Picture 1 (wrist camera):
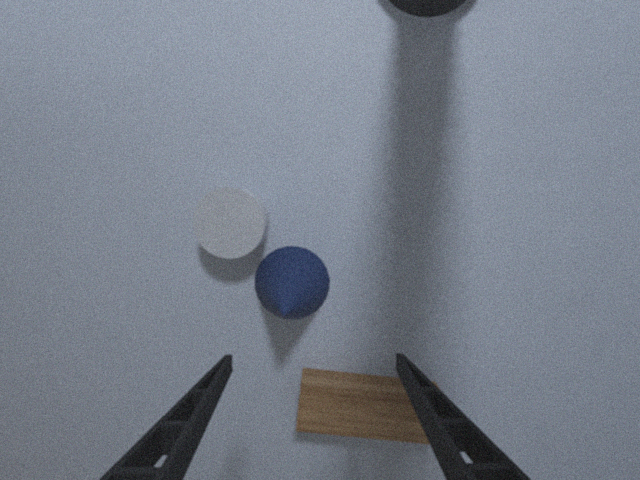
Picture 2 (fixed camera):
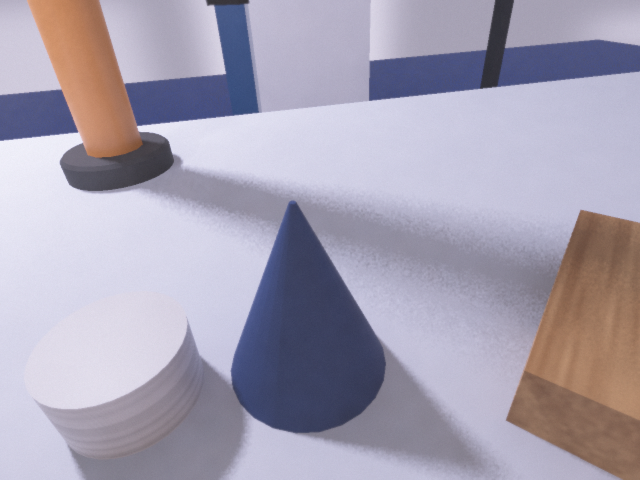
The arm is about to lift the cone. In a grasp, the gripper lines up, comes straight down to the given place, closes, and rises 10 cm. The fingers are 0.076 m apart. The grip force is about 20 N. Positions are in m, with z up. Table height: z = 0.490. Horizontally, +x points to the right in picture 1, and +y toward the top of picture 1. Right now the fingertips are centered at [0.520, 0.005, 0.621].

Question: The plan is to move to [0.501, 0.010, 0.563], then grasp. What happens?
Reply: It's held firmly, and lifts cleanly.

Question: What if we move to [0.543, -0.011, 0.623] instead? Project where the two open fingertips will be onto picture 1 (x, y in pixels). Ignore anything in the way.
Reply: [282, 396] and [445, 394]

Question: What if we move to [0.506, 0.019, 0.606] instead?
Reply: [210, 321] and [361, 321]
